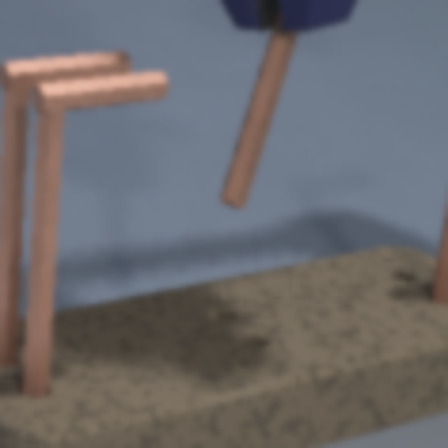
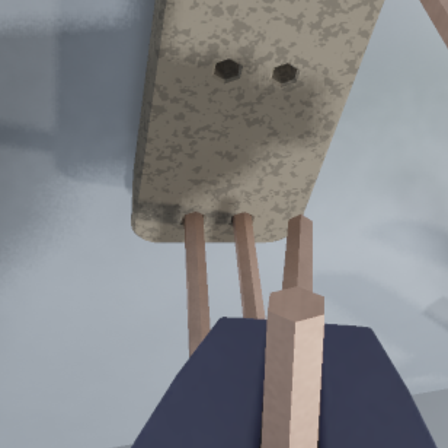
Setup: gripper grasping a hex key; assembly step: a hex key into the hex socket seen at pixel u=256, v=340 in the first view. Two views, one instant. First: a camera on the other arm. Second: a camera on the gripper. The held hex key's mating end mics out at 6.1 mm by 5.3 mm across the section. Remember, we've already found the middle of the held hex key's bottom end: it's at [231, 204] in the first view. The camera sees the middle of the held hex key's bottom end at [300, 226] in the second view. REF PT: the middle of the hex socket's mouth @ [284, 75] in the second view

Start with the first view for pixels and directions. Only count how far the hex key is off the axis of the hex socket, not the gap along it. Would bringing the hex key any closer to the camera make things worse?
Yes
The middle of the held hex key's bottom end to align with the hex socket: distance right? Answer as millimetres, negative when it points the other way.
+9.1
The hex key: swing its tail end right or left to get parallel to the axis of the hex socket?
left
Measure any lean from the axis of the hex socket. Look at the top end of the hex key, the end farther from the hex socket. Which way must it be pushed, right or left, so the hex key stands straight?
Left
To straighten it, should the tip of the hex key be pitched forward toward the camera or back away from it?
The tip should be pitched back away from the camera.
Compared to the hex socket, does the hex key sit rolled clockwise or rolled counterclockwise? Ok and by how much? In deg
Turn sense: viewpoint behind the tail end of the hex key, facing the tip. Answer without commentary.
9° counterclockwise
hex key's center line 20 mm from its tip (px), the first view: [258, 119]
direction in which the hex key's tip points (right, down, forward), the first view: [-0.30, 0.95, -0.09]
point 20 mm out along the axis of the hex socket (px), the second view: [298, 133]
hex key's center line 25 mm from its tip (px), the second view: [297, 288]
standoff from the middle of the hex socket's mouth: 36.2 mm
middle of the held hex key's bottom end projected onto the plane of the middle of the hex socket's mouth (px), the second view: [275, 109]
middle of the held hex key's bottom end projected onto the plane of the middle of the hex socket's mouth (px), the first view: [215, 349]
